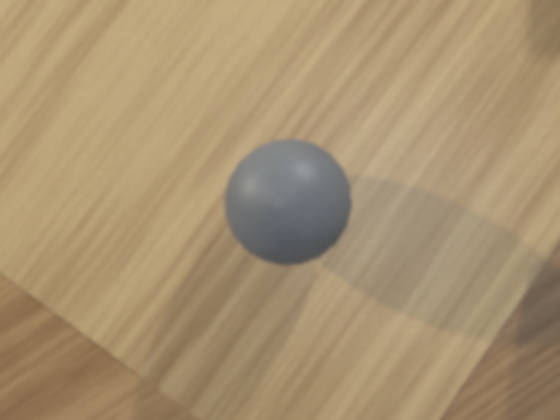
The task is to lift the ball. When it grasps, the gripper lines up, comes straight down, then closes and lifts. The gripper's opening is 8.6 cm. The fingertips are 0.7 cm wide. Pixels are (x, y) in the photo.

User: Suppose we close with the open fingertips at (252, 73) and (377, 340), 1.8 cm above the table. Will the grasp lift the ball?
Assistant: Yes
